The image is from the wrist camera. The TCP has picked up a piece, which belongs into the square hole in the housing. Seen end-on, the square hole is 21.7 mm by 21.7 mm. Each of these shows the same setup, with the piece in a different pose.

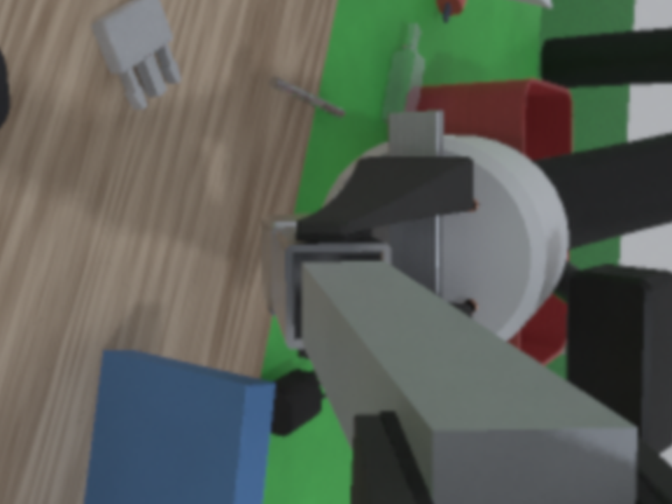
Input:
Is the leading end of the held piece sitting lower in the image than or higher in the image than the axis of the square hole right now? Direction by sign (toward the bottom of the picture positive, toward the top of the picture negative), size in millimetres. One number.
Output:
0.0

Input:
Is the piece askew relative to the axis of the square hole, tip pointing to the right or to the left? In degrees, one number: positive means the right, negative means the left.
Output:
0

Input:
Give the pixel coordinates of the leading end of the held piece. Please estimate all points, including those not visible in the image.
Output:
(343, 302)

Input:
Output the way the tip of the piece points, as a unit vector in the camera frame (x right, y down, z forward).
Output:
[0.00, -0.07, 1.00]

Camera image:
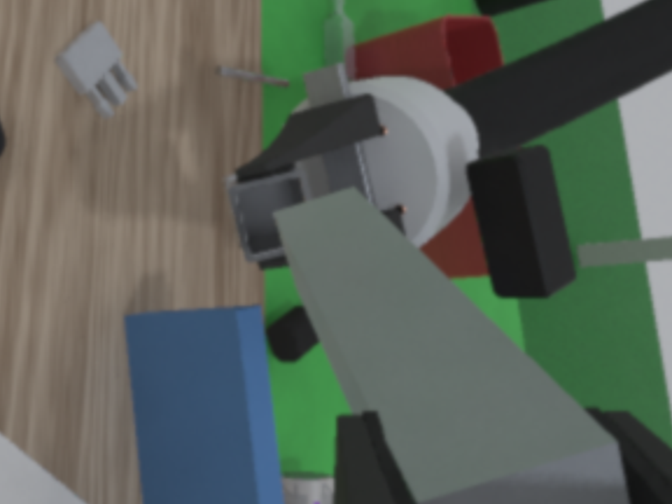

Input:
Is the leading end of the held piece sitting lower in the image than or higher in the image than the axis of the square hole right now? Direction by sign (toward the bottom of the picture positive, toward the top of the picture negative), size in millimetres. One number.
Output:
-1.7

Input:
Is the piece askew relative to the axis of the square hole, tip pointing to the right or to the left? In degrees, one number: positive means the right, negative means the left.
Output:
-3

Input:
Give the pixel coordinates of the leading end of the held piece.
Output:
(324, 238)

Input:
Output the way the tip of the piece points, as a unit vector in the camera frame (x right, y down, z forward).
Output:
[-0.05, -0.25, 0.97]

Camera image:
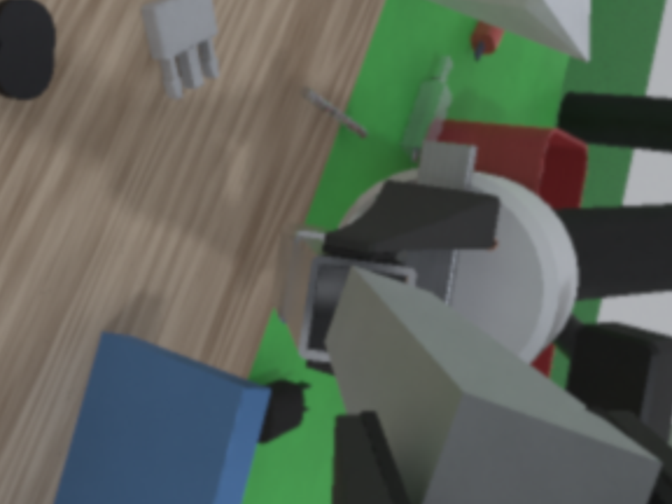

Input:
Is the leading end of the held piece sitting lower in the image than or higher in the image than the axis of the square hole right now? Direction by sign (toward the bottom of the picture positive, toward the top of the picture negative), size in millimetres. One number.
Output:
-0.8

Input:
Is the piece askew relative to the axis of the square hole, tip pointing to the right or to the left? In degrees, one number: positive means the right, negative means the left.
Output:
5

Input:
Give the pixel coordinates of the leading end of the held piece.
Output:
(377, 317)

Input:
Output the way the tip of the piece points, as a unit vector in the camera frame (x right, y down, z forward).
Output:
[0.09, -0.03, 1.00]

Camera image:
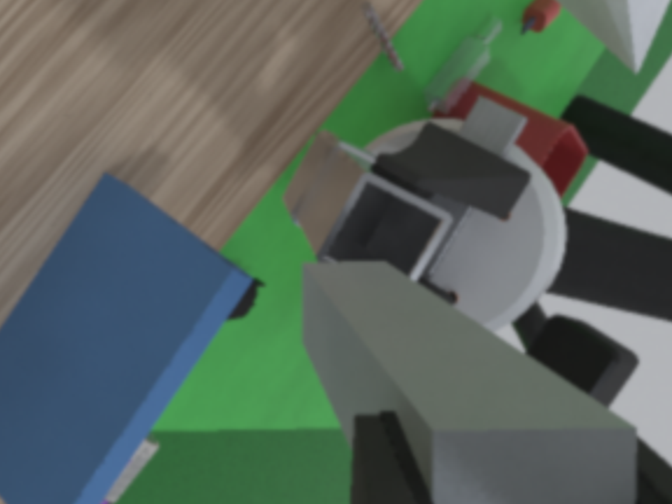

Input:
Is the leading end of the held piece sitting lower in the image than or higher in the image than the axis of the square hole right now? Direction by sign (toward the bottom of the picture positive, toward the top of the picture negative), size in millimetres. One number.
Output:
11.9

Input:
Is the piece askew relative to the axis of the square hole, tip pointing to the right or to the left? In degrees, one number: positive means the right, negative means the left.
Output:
1

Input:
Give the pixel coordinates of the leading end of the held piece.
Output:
(343, 302)

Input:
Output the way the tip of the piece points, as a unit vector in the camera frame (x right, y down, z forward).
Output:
[0.00, -0.07, 1.00]

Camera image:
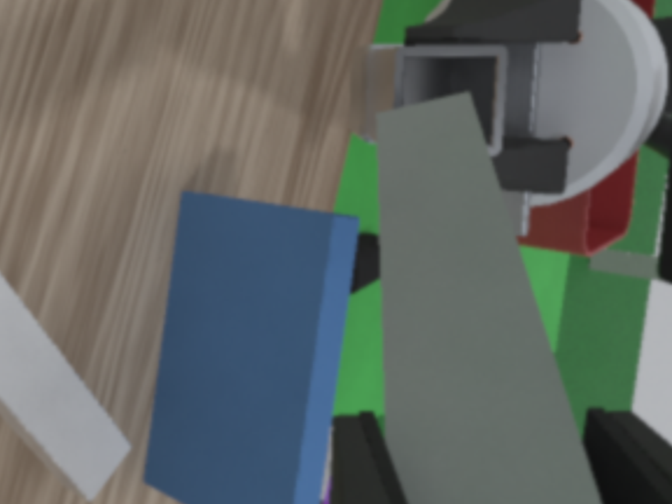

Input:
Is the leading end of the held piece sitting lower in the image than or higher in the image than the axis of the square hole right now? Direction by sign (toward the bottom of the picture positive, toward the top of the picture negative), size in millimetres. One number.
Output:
8.2

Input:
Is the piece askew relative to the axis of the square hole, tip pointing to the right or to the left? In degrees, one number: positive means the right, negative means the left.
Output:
8

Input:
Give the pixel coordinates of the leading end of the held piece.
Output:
(430, 142)

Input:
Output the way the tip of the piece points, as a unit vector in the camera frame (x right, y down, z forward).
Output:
[0.18, -0.50, 0.85]

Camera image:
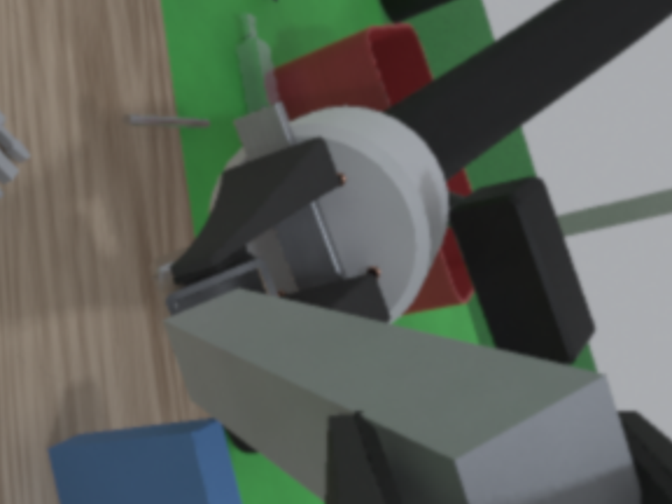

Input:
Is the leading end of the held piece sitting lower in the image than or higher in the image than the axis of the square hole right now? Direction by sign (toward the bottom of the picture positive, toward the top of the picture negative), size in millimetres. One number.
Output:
2.1

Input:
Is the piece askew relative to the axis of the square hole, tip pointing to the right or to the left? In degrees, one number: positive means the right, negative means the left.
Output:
-12

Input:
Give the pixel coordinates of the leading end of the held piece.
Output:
(214, 343)

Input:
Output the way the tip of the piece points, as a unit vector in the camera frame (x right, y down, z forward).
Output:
[-0.32, 0.03, 0.95]
